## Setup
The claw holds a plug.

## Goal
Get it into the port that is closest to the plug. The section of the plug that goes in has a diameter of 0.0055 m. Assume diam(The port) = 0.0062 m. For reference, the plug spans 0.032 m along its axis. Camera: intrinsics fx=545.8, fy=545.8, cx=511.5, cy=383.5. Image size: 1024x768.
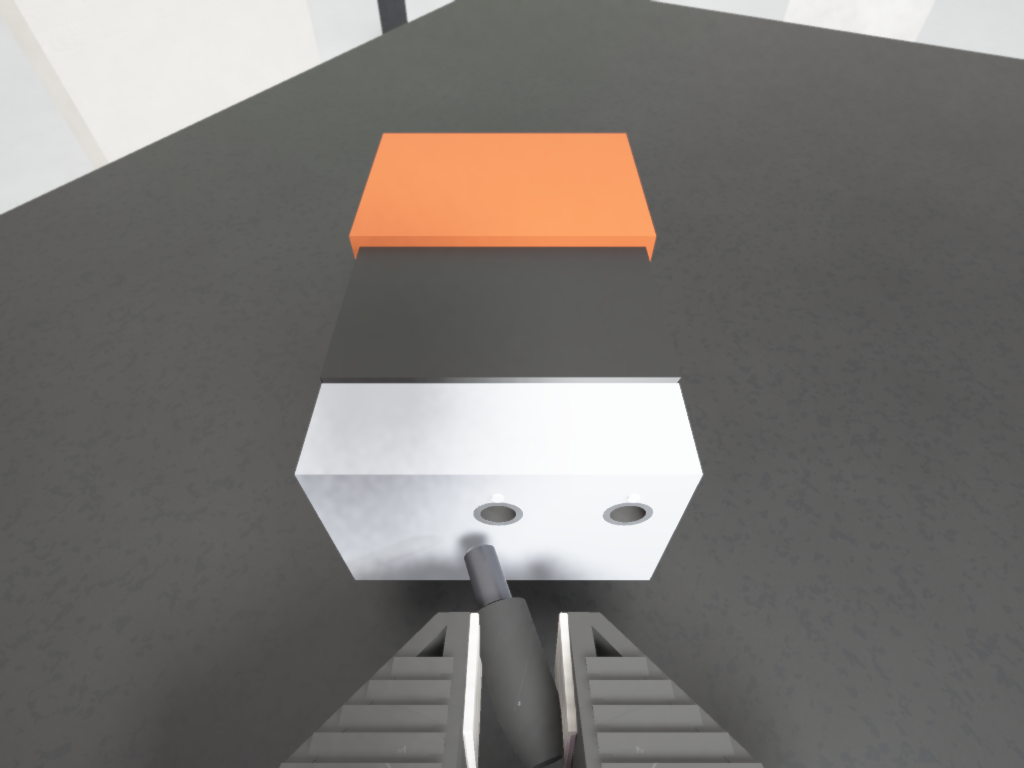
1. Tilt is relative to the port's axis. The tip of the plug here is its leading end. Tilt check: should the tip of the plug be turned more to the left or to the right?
right
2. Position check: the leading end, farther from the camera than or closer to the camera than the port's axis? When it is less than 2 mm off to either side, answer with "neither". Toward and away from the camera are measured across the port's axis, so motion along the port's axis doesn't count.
Farther
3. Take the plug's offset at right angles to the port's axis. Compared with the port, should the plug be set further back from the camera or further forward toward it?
Further forward
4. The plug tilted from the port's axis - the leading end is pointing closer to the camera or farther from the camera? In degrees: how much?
2° farther
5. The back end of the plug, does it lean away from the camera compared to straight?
No
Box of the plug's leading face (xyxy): [467, 543, 488, 555]
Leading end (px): (478, 549)
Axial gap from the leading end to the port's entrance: 4.8 mm
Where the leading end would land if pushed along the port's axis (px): (479, 522)
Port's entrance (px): (498, 514)
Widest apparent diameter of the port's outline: 36 px
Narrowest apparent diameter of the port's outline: 17 px
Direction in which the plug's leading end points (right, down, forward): [-0.33, -0.71, 0.63]
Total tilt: 19°
